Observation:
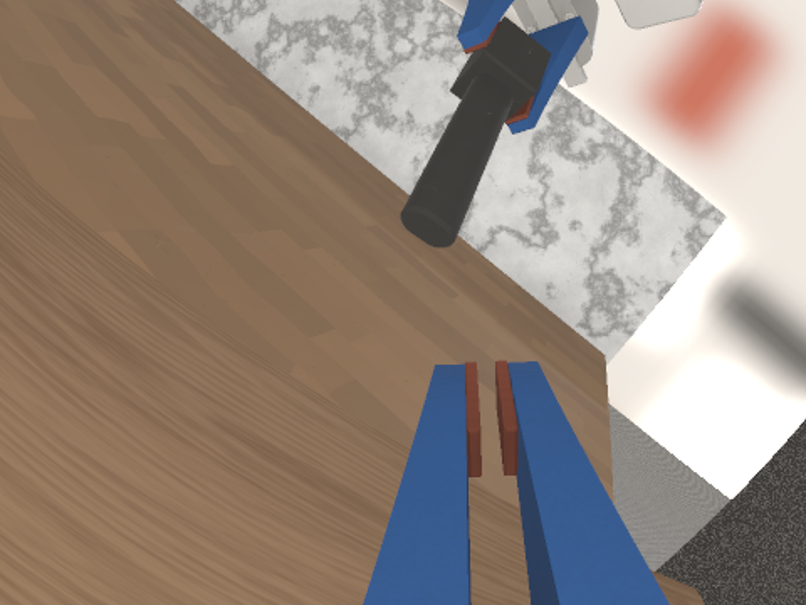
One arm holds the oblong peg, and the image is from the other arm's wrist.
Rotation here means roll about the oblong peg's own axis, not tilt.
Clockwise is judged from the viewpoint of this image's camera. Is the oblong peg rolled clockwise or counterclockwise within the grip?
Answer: counterclockwise

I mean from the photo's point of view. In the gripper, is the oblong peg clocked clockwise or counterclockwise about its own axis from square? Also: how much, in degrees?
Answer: counterclockwise, 25°
